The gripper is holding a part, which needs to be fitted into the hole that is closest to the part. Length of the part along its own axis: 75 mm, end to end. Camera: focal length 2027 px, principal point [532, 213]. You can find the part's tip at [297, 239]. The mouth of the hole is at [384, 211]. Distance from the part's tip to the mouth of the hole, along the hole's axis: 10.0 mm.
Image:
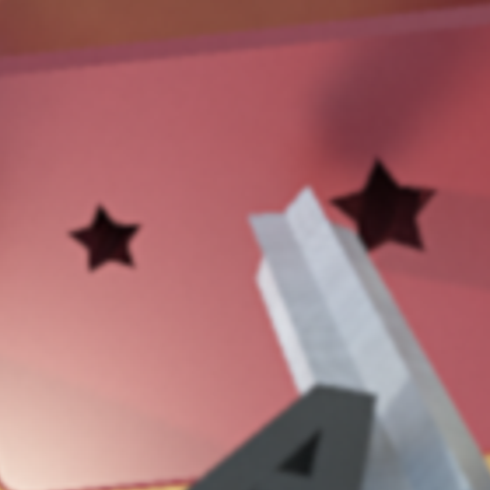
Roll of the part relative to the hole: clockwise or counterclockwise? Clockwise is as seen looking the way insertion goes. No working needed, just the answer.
Clockwise
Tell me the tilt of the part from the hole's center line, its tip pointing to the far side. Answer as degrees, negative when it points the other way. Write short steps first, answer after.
Tip at [297, 239]
50 mm back along its center line: [385, 425]
If it were straight, that would be at [218, 485]
The difference has a component of 88.4 px to the near side
At about 12.39 px/mm, that's 88.4 / 12.39 = 7.1 mm
Its back end leans asin(7.1 / 50) = 8° that way, so its tip points to the far side
Answer: +8
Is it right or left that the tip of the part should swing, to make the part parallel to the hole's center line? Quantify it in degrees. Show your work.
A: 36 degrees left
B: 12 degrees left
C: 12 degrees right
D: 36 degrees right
Tip at [297, 239]
50 mm back along its center line: [385, 425]
If it were straight, that would be at [218, 485]
The difference has a component of 145.1 px right
At about 13.89 px/mm, that's 145.1 / 13.89 = 10.4 mm
Its back end leans asin(10.4 / 50) = 12° that way, so its tip points left
Answer: C
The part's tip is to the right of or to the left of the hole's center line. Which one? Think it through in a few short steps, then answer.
Tip at [297, 239], hole at [384, 211]
Gap along the axis ≈ 10.0 mm
Pushed straight in, it lands at [309, 204]
Its miss has a component of 75.2 px left
Scale that way ≈ 10.03 px/mm
Offset = 75.2 / 10.03 = 7.5 mm
Answer: Left
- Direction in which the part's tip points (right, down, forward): [-0.23, -0.26, 0.94]
